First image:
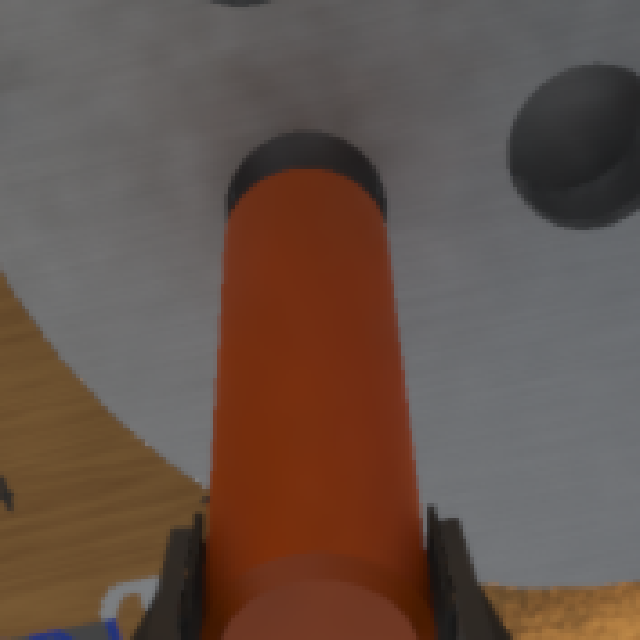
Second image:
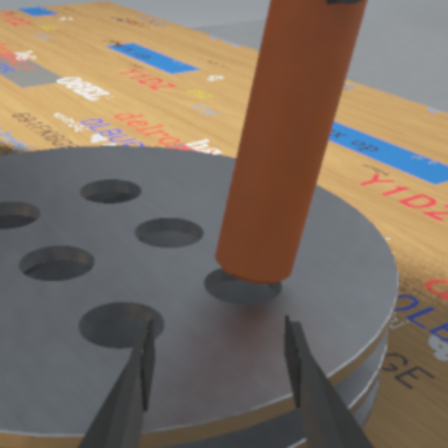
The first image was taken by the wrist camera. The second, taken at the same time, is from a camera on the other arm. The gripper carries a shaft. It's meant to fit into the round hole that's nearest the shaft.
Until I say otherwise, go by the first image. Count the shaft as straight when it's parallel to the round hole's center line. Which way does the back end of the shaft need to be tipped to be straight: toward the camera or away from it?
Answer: The back end needs to be tipped toward the camera.
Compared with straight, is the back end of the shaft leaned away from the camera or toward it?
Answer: Away from the camera
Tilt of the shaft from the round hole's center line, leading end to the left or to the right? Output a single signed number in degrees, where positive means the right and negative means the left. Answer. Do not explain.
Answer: 0
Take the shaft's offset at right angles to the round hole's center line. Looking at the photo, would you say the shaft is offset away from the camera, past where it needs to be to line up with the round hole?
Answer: Yes
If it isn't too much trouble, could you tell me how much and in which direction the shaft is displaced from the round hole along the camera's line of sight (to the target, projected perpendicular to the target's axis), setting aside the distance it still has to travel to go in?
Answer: 3 mm away from the camera
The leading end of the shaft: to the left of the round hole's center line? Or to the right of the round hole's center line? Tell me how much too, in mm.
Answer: 0 mm
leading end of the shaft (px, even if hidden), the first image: (305, 239)
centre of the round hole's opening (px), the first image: (305, 212)
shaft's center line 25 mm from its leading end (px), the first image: (308, 319)
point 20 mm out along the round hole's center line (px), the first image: (307, 249)
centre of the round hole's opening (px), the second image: (242, 284)
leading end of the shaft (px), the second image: (251, 269)
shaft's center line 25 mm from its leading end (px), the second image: (270, 193)
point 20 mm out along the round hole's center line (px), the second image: (246, 226)
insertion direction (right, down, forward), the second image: [-0.02, 0.82, 0.57]
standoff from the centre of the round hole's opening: 5 mm
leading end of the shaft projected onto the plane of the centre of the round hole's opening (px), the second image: (250, 282)
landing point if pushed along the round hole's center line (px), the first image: (305, 229)
